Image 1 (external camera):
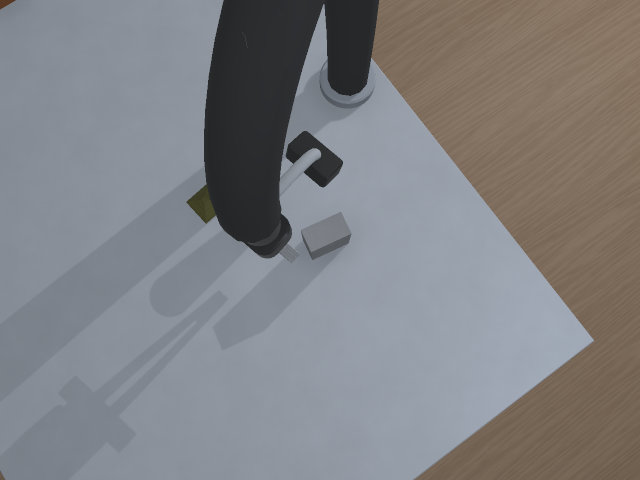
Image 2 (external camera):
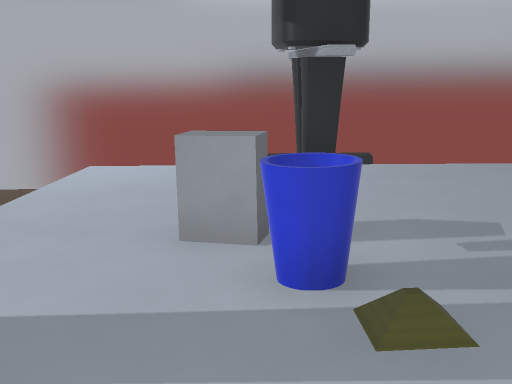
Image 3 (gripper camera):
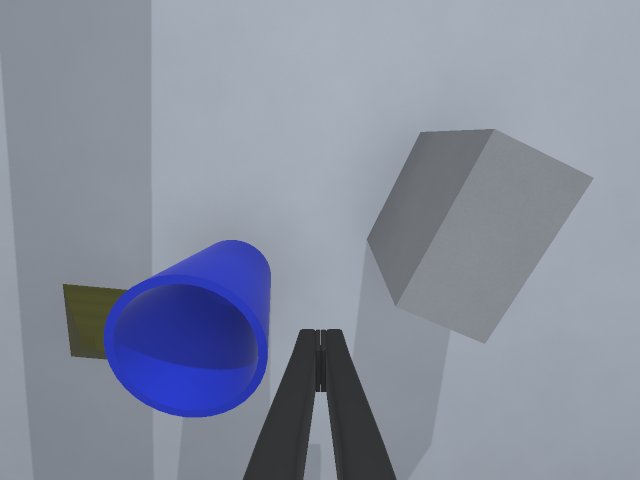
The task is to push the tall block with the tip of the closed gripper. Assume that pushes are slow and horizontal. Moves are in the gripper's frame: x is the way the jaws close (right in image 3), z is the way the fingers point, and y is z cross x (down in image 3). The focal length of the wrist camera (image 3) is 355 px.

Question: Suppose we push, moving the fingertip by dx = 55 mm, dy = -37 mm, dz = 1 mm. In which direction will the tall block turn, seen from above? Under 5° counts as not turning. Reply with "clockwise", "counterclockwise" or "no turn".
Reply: counterclockwise

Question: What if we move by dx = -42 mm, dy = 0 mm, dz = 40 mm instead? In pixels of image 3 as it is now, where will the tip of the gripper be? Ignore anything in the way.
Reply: (244, 306)

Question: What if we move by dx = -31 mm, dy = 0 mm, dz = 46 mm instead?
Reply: (266, 301)
